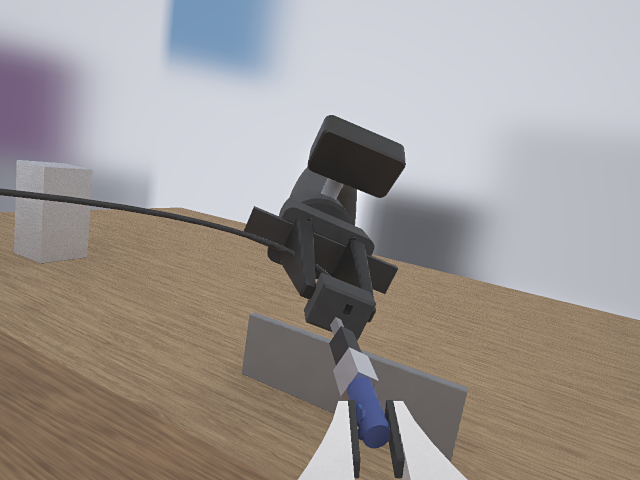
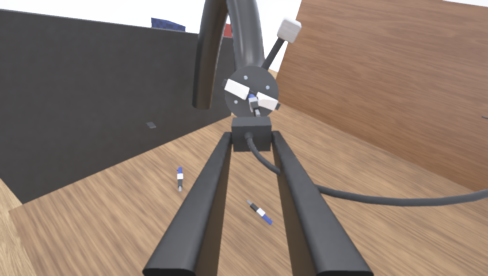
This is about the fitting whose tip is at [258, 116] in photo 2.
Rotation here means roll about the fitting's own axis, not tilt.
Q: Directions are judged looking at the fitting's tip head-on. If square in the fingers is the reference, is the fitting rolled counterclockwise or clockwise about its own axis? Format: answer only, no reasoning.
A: Counterclockwise

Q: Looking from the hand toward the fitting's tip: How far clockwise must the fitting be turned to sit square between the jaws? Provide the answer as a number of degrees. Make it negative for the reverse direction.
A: -32.0

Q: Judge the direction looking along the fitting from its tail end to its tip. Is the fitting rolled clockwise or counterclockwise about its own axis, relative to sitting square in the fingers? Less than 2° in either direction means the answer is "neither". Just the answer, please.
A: Clockwise

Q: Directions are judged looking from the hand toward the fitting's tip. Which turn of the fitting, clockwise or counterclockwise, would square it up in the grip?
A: Counterclockwise
